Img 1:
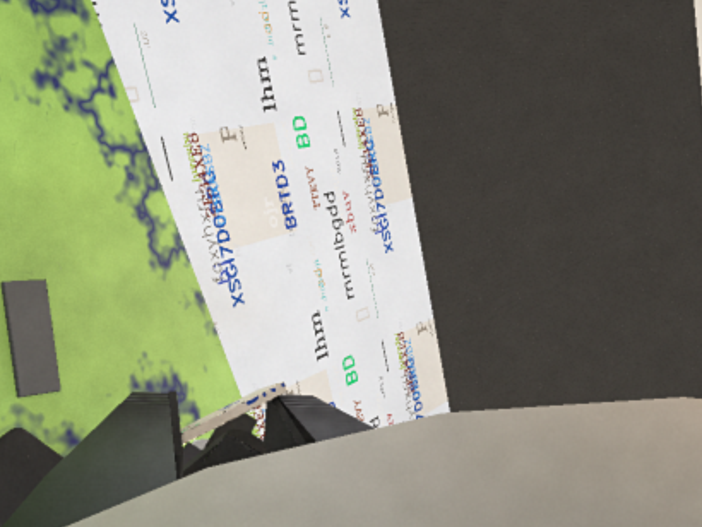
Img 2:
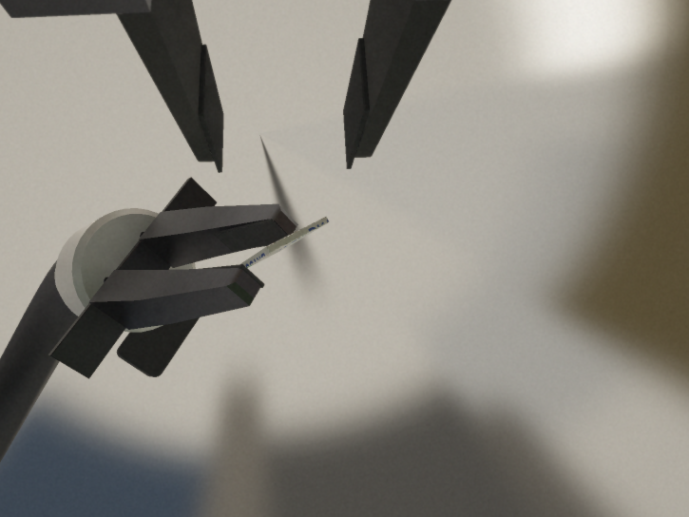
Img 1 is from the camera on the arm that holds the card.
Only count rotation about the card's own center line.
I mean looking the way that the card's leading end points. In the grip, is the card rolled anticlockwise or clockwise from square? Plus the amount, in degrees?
Anticlockwise, 28°
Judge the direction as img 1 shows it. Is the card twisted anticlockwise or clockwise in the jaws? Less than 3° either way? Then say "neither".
Anticlockwise
